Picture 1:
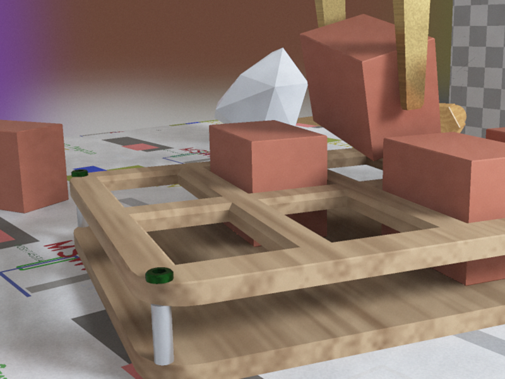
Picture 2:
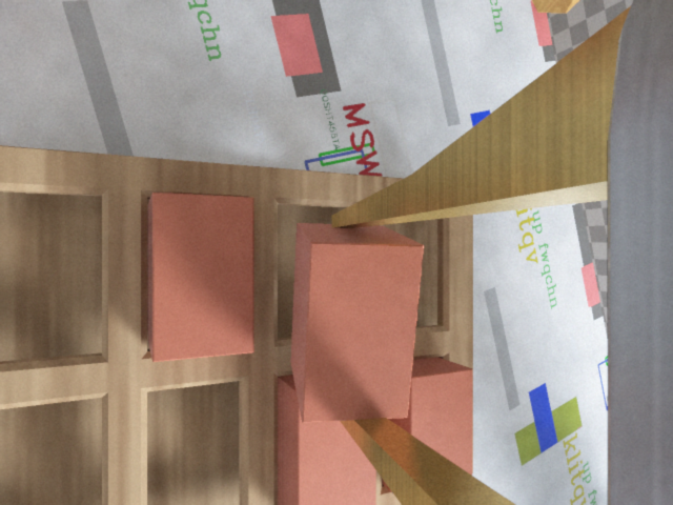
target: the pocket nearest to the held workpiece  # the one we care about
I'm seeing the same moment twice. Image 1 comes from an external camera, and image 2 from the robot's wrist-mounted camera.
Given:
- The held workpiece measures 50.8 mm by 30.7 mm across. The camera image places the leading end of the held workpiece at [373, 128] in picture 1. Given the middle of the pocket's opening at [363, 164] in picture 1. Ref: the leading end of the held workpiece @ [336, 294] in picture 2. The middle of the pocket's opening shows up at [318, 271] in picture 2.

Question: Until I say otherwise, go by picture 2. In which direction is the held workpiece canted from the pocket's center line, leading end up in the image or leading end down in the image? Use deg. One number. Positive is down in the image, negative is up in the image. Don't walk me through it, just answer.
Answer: -13
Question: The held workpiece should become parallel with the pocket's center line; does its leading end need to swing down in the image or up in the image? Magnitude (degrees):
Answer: down, 13°
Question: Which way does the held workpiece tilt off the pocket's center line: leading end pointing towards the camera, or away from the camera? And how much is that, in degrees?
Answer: away, 13°
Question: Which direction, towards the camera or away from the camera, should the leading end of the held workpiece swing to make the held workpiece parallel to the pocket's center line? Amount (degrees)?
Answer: towards, 13°
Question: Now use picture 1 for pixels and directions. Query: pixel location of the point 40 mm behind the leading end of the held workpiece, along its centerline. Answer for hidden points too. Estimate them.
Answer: [363, 36]
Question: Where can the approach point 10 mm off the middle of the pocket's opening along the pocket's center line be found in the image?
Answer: [364, 141]
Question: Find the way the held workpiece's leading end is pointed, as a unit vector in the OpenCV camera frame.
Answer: [0.18, 0.86, 0.47]
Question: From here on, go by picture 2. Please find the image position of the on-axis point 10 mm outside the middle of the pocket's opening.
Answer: [328, 272]
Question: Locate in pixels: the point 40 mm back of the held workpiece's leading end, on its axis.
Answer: [362, 335]
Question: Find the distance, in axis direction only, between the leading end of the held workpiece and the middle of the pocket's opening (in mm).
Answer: 16.6 mm
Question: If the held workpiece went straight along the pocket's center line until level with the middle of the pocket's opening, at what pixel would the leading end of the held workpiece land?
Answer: [318, 290]
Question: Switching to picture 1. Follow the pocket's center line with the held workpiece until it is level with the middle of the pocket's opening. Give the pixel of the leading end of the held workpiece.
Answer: [373, 167]
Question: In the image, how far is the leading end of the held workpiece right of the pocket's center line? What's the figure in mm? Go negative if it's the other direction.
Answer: +3.8
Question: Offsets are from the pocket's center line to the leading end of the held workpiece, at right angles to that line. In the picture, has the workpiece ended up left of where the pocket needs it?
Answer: No
